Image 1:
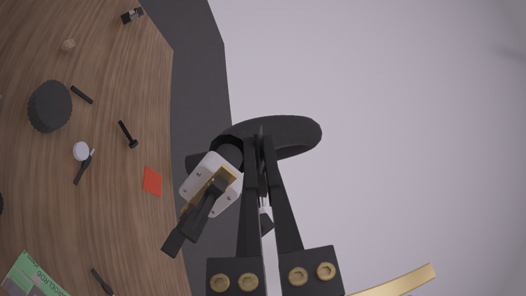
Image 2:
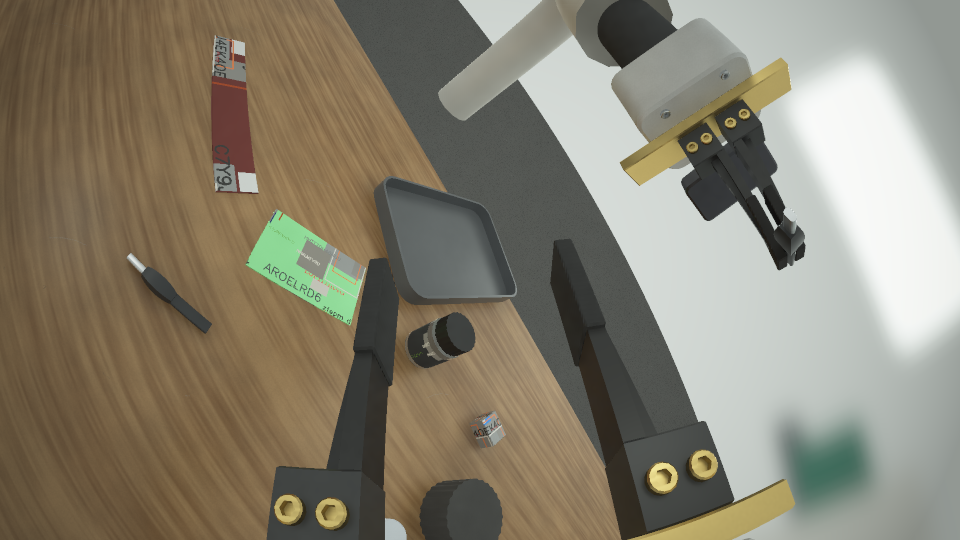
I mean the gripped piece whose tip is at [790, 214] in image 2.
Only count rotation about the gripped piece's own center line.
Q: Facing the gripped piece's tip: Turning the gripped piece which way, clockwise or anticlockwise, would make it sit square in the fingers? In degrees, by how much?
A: Clockwise, 17°
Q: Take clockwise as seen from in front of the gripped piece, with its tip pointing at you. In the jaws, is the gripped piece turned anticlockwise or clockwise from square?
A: Anticlockwise
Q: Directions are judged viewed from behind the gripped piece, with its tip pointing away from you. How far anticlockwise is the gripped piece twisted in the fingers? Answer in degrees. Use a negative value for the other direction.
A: -17
